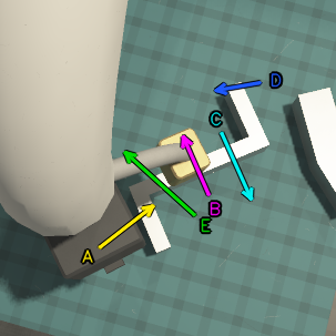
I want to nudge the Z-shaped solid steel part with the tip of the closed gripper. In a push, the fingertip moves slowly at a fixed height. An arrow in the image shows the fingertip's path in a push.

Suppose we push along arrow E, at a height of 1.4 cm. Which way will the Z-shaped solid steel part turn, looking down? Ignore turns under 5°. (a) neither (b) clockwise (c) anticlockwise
b
